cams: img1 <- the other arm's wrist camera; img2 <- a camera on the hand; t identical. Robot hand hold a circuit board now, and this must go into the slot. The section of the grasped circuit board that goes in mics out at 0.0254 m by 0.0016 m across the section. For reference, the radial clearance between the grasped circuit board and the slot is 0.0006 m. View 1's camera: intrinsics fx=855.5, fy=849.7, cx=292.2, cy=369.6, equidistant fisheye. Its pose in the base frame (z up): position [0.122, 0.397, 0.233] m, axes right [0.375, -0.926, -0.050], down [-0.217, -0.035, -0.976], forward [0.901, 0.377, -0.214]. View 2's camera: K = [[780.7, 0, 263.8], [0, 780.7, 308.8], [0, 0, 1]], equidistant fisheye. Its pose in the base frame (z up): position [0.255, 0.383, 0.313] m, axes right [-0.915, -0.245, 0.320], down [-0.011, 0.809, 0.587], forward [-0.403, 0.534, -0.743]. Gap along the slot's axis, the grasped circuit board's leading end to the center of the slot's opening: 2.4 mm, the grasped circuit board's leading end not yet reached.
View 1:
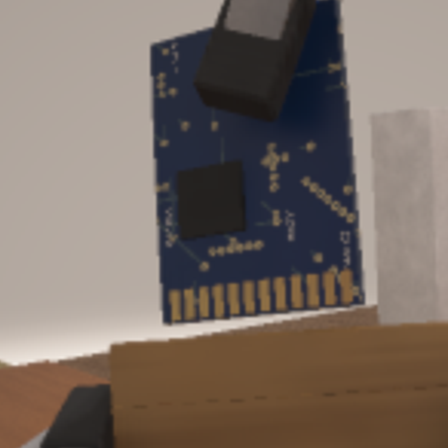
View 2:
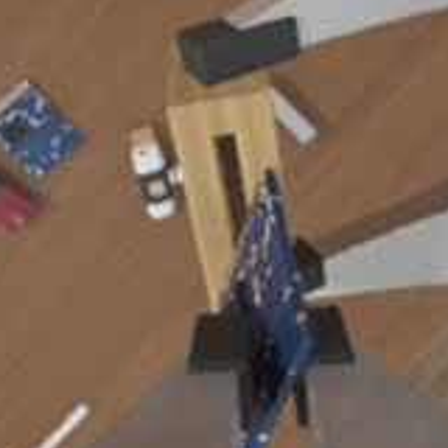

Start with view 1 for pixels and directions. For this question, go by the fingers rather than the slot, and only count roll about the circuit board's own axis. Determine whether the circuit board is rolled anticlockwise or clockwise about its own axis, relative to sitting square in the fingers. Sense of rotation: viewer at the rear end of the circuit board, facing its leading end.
Clockwise
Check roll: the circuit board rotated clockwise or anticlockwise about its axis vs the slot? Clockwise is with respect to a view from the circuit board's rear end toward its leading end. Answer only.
Clockwise
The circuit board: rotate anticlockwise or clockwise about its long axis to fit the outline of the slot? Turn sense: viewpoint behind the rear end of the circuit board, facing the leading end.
Anticlockwise
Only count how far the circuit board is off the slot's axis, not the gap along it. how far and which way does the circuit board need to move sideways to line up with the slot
3 mm right
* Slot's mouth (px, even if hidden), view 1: [286, 334]
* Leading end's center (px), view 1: [259, 315]
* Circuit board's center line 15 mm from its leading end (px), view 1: [250, 189]
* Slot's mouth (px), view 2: [239, 213]
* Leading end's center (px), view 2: [243, 237]
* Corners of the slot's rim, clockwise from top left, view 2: [216, 138], [235, 135], [260, 278], [243, 281]
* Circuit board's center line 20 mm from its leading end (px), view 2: [257, 325]
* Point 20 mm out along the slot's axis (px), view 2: [251, 297]
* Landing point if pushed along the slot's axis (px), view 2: [242, 228]
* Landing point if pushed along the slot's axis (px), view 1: [260, 336]
